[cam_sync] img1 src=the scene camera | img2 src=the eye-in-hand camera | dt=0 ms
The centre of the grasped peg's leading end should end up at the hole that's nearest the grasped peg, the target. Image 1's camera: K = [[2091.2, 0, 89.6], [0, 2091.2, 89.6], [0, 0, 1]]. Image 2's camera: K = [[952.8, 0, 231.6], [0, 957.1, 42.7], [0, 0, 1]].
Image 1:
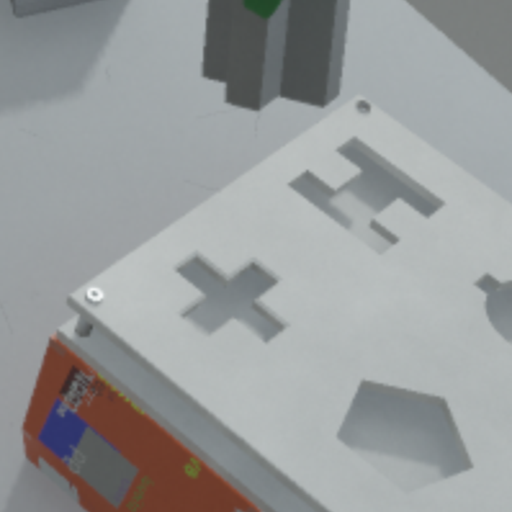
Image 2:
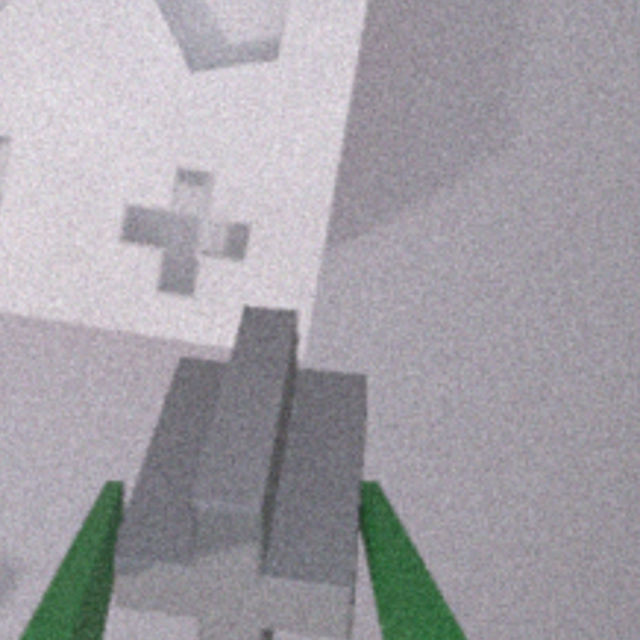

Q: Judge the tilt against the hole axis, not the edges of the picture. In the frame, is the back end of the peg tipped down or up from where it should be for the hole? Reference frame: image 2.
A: down
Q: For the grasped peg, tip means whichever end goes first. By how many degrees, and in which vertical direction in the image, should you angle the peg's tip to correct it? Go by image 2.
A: 17° down
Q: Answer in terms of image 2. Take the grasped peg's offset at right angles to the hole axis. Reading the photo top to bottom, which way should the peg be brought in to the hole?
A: Toward the top
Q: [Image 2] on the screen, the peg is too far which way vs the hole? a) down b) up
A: a
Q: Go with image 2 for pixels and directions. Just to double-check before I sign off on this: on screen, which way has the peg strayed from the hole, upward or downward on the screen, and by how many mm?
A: Downward, 7 mm
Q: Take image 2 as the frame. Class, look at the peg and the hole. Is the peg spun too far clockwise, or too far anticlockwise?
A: anticlockwise
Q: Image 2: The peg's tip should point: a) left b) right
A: a
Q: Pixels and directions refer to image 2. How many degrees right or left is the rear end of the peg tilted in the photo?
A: 12° left.
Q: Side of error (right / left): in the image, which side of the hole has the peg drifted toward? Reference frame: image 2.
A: Right
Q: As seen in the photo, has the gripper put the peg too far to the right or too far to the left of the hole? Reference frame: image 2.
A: It has put it too far to the right.
